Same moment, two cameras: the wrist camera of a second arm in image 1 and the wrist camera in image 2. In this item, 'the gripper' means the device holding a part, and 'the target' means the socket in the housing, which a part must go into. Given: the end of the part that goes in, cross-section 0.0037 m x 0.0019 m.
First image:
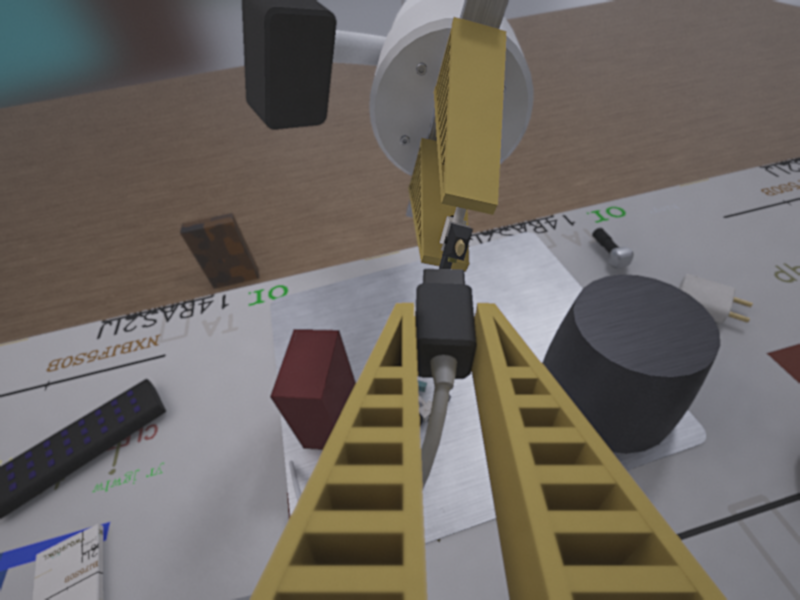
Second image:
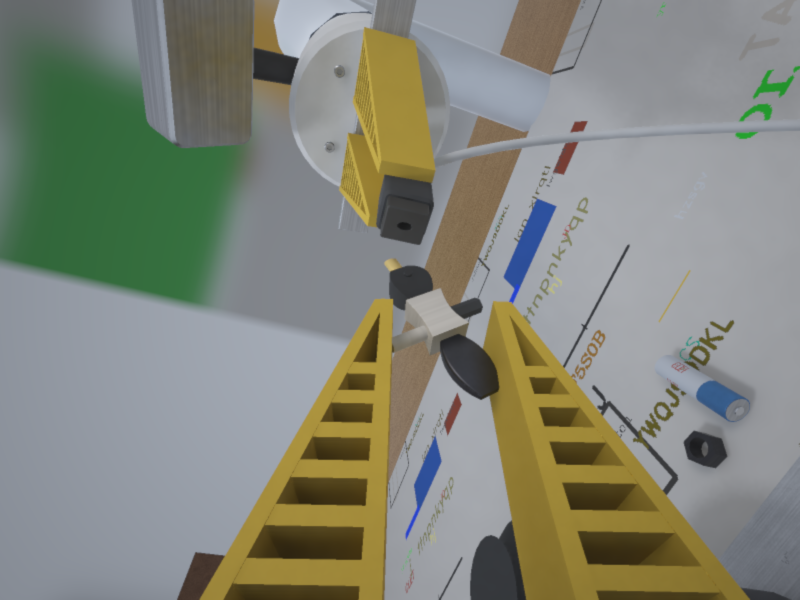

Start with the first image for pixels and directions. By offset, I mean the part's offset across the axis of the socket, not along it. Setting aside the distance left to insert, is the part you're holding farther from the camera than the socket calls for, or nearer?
Nearer

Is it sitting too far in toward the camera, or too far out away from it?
Too far in toward the camera

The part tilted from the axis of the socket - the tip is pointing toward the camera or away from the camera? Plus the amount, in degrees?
toward, 29°

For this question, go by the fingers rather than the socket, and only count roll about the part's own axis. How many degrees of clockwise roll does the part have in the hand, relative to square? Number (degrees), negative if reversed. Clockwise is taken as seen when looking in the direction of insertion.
2

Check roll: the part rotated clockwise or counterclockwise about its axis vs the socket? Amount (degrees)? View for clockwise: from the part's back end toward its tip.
counterclockwise, 13°

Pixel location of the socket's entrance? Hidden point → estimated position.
(442, 284)

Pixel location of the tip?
(460, 249)

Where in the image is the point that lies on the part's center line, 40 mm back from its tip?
(451, 227)

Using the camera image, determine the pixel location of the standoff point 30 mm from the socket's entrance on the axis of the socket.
(441, 215)

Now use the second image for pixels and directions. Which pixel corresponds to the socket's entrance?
(404, 226)

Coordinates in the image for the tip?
(390, 261)

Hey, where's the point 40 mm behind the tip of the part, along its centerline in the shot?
(477, 375)

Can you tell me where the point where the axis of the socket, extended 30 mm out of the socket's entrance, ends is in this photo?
(404, 293)

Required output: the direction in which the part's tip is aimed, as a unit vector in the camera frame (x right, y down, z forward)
[-0.47, -0.65, 0.60]

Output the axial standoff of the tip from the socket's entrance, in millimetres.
11 mm

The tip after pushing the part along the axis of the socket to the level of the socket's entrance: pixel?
(391, 239)

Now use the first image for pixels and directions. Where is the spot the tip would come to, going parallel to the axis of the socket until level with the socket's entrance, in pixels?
(462, 278)

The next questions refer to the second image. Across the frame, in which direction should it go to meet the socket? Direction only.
right

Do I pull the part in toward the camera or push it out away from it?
Pull it in toward the camera, 4 mm.

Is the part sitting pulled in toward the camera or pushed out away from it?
Pushed out away from the camera, 4 mm.
